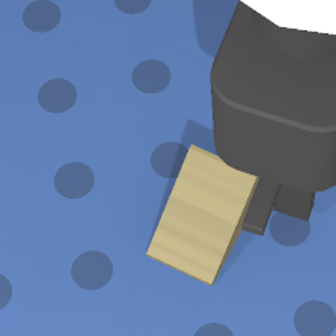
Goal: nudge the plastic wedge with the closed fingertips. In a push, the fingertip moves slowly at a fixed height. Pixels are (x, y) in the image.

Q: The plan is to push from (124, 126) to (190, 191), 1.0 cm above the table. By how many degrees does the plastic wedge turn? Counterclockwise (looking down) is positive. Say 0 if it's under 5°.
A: 0
